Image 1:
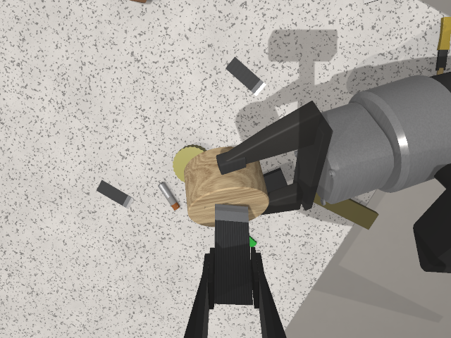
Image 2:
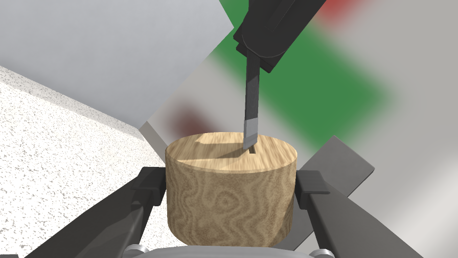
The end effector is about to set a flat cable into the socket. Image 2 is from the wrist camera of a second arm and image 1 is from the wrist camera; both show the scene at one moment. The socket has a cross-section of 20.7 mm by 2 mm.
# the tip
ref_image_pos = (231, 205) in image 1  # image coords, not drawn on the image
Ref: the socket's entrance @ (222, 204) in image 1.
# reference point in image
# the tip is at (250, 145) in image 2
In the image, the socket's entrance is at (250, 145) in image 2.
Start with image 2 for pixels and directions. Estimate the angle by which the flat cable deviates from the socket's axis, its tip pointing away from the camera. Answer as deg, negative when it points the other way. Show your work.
If it were straight, the flat cable would be seen about 74° from end-on
It's seen about 81° from end-on
Its back end leans 81 - 74 = 7° farther from the camera, so its tip points closer to the camera
So: -7

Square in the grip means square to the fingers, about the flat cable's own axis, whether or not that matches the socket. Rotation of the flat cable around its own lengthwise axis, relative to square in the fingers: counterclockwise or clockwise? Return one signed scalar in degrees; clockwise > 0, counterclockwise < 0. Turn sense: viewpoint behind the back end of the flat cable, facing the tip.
13

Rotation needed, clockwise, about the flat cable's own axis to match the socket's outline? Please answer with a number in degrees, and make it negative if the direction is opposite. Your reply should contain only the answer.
-17

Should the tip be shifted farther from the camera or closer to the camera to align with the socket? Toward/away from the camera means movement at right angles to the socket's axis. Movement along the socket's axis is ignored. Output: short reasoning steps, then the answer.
Image 2: tip at (250, 145), socket at (250, 145)
Image 1: tip at (231, 205), socket at (222, 204)
Let g be the gap along the axis, d the offset away from image 2's camera, and s the offset to the right in image 2
s ≈ 0.0 mm
In image 2 it looks 0.0 mm out along the axis: 0.96 g + 0.28 d = 0.0
In image 1 it looks 5.1 mm across the axis (right is positive): -1.0 d + 0.05 s = 5.1
Solving: g = 1.5 mm, d = -5.1 mm
So: Farther
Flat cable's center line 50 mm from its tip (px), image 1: (233, 293)
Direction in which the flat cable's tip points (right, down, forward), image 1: [-0.01, -0.83, 0.56]
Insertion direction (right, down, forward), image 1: [-0.15, -0.82, 0.55]
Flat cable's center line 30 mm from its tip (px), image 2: (253, 63)
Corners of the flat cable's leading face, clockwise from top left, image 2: (243, 149), (255, 141), (257, 142), (245, 149)
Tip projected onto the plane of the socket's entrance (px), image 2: (250, 149)
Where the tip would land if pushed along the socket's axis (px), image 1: (231, 203)
